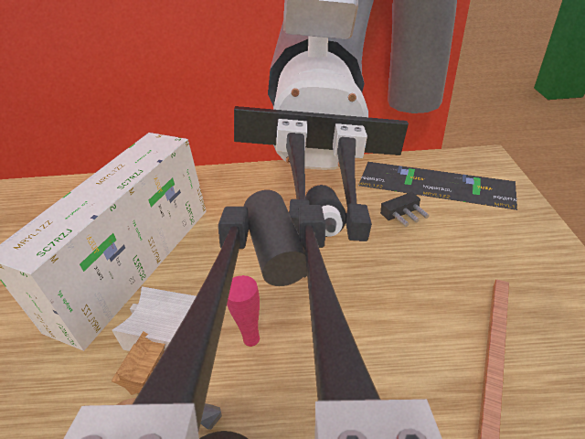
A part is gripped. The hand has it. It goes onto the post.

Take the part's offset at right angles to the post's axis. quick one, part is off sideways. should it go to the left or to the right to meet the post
to the right
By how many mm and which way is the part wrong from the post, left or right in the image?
25.9 mm left
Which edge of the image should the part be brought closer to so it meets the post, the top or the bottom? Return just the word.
bottom
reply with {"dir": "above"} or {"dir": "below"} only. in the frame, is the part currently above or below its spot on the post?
{"dir": "above"}
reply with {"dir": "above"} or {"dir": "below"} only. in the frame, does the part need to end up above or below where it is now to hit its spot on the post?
{"dir": "below"}
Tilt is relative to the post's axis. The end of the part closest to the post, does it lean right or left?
It leans left.
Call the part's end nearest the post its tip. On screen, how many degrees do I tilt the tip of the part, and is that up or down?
25°, down
